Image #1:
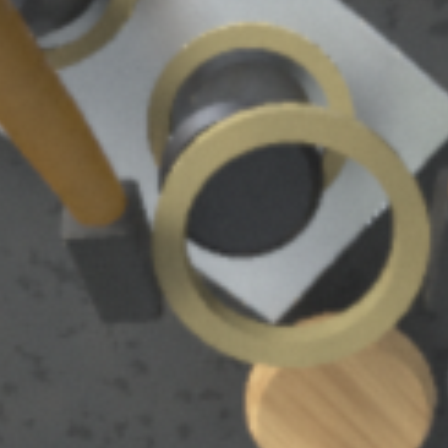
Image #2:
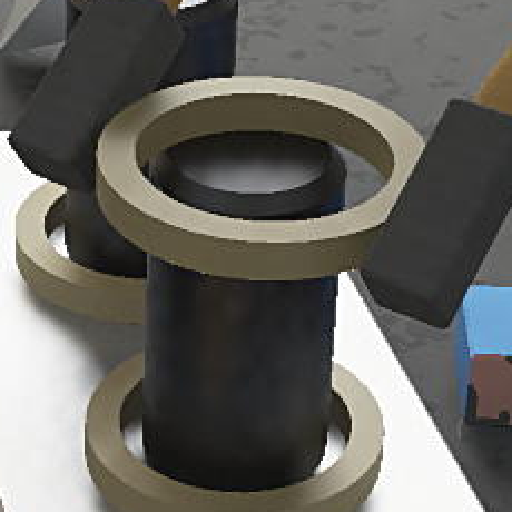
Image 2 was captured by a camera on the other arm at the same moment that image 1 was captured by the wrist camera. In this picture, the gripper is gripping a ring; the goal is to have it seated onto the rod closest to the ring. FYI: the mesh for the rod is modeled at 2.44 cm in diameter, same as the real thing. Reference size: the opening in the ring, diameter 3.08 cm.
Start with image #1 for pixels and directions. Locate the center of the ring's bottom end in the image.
(290, 233)
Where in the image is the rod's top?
(240, 185)
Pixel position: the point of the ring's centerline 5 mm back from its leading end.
(290, 245)
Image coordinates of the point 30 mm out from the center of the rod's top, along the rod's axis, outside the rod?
(228, 262)
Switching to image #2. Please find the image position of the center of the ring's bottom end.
(262, 192)
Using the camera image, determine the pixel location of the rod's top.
(249, 150)
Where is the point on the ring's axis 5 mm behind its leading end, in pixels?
(264, 156)
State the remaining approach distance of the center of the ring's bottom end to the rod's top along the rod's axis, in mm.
0.2 mm
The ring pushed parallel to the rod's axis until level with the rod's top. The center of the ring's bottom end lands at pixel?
(262, 193)
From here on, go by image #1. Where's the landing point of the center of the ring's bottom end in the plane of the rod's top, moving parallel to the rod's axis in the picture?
(290, 233)
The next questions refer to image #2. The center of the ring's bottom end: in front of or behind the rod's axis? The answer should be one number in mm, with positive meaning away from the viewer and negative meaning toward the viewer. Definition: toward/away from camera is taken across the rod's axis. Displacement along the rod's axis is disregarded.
-10.2
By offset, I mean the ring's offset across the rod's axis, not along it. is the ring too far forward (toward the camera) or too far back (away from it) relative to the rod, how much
too far forward, 10.2 mm
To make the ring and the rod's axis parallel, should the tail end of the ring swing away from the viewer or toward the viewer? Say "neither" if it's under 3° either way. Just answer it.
neither
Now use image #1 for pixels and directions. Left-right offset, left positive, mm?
-7.6 mm
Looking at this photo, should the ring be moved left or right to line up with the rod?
It should be moved left.
